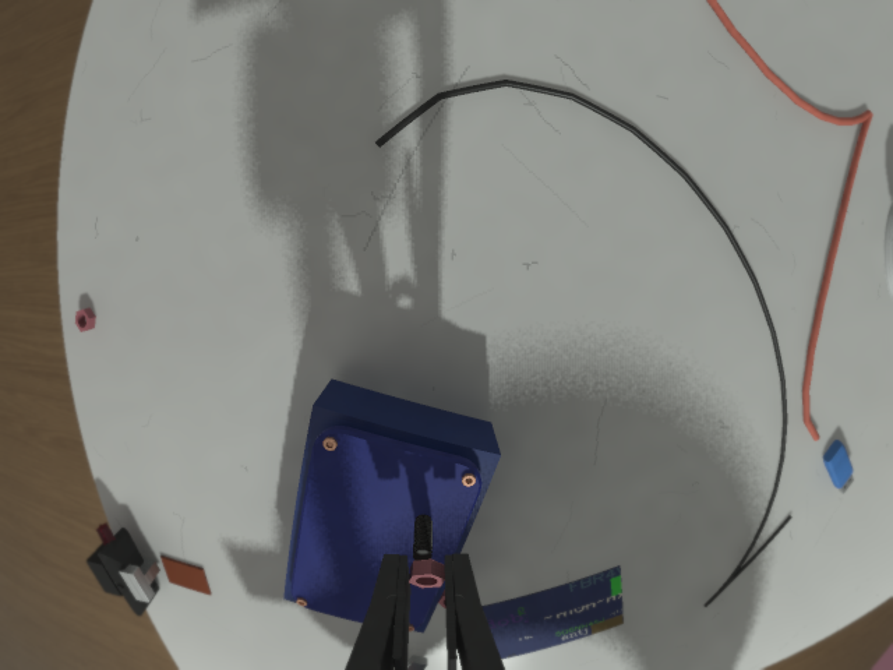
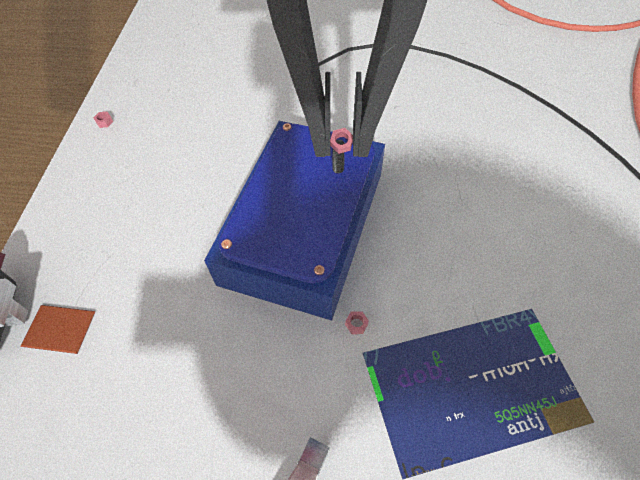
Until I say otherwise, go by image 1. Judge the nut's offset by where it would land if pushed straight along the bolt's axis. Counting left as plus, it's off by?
-1.5 mm
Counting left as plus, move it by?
1.5 mm
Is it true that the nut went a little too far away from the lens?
Yes
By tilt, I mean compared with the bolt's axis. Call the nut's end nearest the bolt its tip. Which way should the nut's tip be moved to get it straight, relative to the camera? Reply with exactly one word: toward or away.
away
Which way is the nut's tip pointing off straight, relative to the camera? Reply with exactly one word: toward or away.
toward
